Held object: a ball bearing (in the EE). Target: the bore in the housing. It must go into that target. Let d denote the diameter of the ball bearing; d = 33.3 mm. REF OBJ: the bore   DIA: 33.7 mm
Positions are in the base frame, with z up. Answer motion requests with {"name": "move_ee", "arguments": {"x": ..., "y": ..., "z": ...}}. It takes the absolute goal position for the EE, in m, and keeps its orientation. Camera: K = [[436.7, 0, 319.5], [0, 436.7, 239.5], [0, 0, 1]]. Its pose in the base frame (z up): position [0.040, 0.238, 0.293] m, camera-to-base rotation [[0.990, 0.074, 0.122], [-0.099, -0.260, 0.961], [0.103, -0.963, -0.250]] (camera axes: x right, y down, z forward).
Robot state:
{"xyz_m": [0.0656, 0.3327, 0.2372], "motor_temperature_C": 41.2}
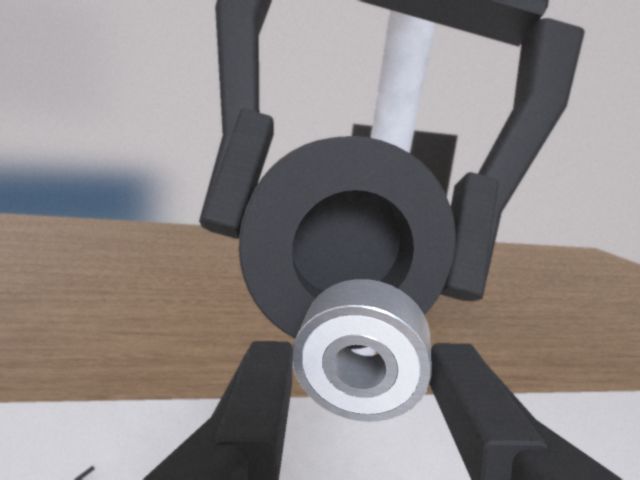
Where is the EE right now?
[0.0656, 0.3327, 0.2372]

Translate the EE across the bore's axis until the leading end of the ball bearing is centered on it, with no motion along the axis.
{"name": "move_ee", "arguments": {"x": 0.0615, "y": 0.3337, "z": 0.2579}}

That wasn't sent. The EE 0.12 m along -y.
{"name": "move_ee", "arguments": {"x": 0.0656, "y": 0.2127, "z": 0.2372}}

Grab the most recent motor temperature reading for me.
41.2 C
